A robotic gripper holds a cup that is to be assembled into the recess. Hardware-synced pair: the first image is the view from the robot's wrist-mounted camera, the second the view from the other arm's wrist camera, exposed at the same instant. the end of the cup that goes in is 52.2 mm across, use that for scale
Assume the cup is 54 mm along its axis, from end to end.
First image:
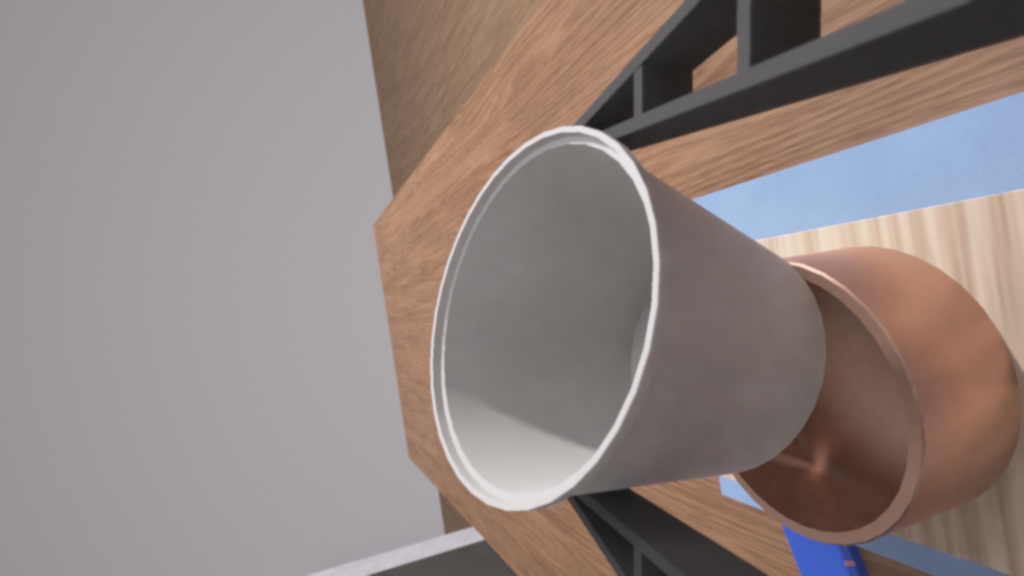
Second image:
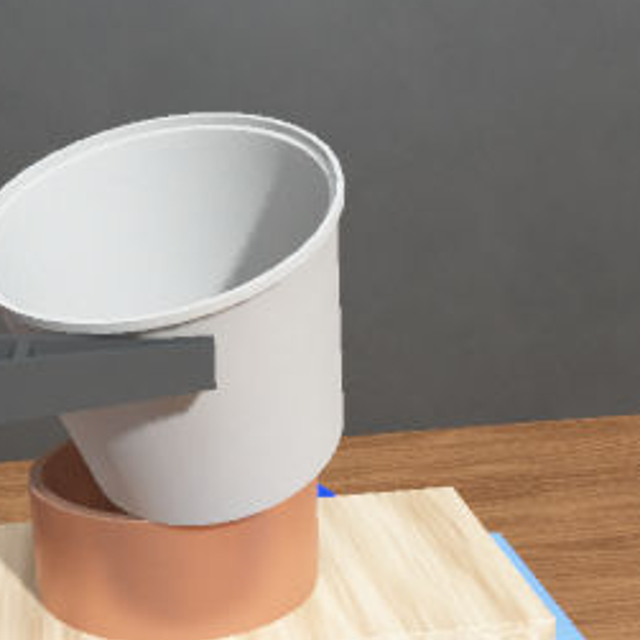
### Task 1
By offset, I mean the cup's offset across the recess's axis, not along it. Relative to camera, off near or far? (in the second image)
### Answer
Near
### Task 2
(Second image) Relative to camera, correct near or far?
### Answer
Far
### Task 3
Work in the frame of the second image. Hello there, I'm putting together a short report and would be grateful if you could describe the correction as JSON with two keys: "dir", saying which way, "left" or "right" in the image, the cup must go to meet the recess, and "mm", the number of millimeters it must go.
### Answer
{"dir": "left", "mm": 9}
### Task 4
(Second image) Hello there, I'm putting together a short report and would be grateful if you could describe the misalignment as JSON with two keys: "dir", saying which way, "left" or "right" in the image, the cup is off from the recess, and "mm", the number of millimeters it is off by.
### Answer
{"dir": "right", "mm": 9}
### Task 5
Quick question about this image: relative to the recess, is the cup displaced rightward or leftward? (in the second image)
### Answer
It's displaced rightward.
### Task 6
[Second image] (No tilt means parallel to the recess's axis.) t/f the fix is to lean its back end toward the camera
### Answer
false
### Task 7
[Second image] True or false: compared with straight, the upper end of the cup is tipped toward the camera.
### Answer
True
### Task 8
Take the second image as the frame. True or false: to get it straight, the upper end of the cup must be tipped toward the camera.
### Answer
False
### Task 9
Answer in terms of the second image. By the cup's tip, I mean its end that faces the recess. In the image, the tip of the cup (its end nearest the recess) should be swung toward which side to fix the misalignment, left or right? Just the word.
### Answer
left
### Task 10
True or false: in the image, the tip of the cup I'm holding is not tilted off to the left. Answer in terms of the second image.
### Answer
True
